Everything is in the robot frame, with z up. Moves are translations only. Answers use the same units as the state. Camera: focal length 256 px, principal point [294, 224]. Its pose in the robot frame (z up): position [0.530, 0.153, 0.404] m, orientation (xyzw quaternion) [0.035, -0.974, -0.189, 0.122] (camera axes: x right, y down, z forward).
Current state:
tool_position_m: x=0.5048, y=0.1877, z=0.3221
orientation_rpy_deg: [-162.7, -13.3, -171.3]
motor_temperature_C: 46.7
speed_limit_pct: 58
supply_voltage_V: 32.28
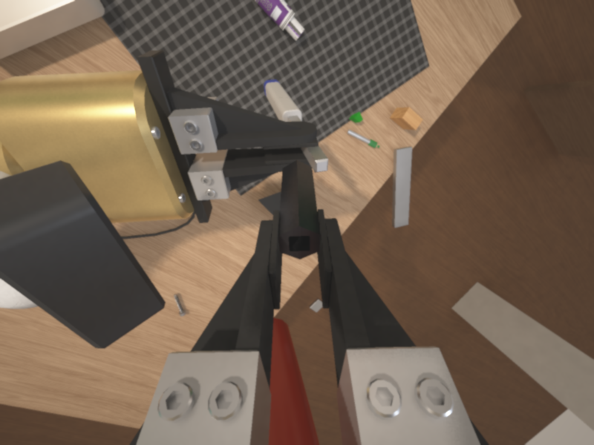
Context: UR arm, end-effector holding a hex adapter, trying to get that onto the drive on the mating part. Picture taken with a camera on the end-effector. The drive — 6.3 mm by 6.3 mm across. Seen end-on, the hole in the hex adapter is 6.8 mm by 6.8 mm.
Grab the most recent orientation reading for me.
[-162.7, -13.3, -171.3]

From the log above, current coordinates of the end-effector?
x=0.5048, y=0.1877, z=0.3221

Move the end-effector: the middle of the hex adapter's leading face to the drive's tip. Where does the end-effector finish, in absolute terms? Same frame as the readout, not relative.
x=0.4936, y=0.1833, z=0.3211
